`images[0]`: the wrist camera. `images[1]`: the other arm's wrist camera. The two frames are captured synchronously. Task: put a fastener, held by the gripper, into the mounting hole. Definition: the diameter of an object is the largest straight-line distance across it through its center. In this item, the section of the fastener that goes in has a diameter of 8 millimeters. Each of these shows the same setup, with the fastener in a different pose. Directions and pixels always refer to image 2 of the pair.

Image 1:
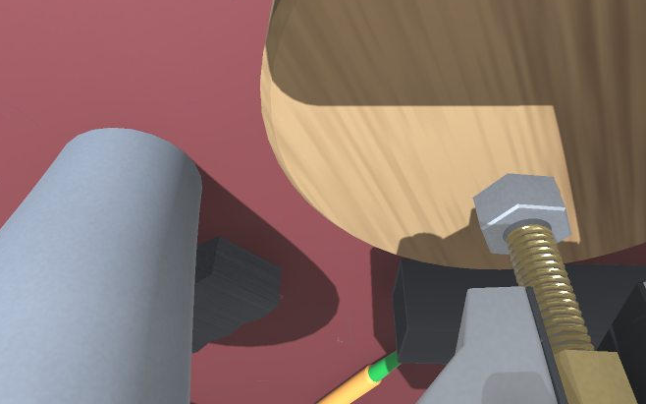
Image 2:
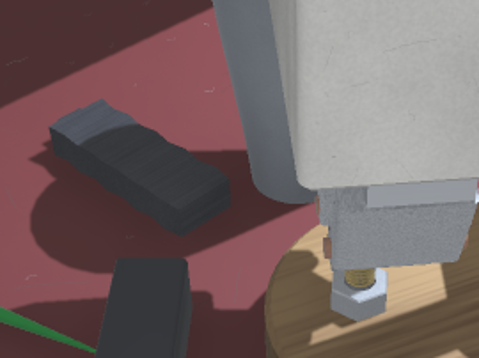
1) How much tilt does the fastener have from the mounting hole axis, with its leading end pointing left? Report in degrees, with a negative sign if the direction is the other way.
0
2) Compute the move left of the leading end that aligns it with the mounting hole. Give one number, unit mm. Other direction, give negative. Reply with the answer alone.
0.0
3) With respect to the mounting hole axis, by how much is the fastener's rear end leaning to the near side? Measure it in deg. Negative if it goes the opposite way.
0
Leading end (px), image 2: (359, 277)
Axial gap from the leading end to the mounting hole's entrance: 0.8 mm

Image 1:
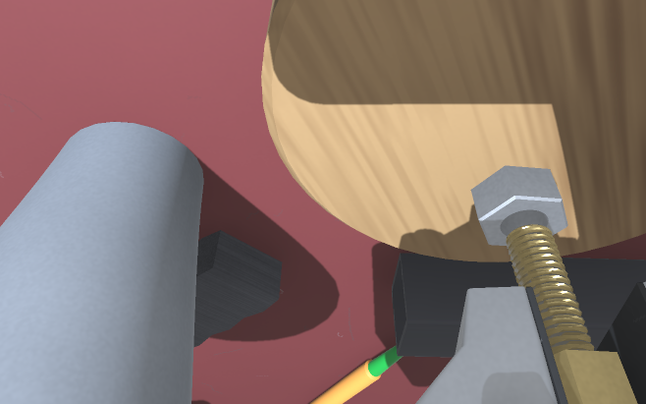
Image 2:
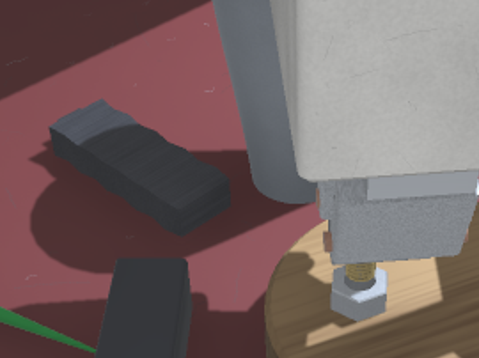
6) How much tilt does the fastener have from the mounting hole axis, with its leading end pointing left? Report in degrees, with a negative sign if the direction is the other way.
0
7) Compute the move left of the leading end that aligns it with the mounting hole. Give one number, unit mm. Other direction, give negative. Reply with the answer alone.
0.0
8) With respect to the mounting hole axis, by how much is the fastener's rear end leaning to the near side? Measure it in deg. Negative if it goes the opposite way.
0
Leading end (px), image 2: (360, 272)
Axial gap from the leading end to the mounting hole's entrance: 2.6 mm

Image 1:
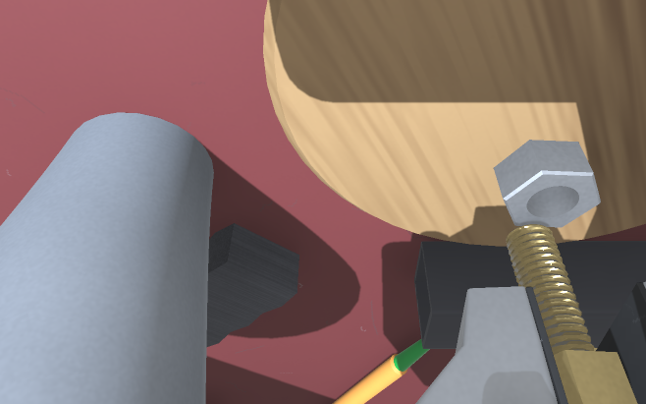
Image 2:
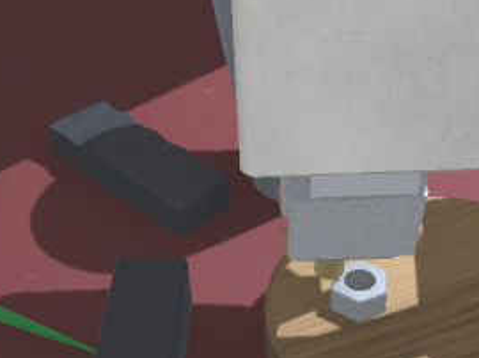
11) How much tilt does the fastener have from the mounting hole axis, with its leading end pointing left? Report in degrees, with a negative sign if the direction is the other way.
0
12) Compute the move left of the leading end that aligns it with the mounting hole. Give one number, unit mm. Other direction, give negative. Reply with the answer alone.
-8.1
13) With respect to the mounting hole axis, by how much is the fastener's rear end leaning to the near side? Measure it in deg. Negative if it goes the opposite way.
0
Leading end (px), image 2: (329, 270)
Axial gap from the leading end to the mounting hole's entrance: 1.1 mm
